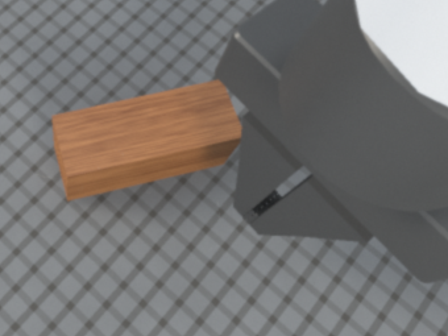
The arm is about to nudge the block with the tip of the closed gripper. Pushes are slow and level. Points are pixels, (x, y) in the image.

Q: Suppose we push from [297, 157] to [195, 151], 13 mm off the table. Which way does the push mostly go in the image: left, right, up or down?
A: left

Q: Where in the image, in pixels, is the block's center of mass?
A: [142, 141]

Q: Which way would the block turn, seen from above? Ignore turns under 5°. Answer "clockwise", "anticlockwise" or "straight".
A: straight
